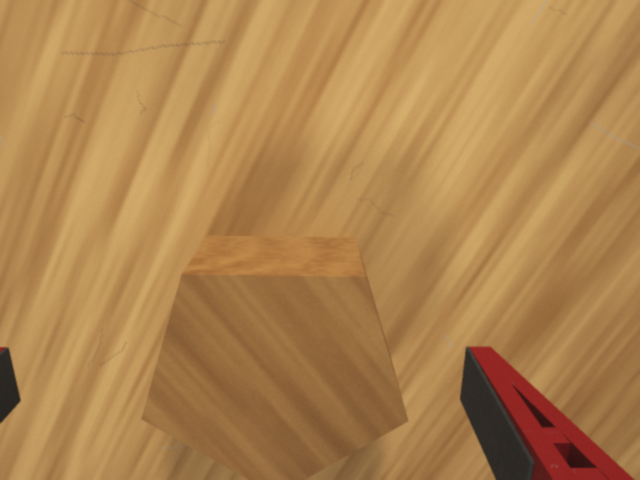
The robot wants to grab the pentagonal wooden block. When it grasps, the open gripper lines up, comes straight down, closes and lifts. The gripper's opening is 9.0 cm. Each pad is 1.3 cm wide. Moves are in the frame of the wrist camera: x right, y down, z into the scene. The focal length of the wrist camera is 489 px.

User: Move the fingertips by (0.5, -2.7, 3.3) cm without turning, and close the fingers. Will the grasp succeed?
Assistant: Yes

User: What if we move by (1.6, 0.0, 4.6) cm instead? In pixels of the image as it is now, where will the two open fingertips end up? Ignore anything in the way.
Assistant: (166, 331) and (470, 331)
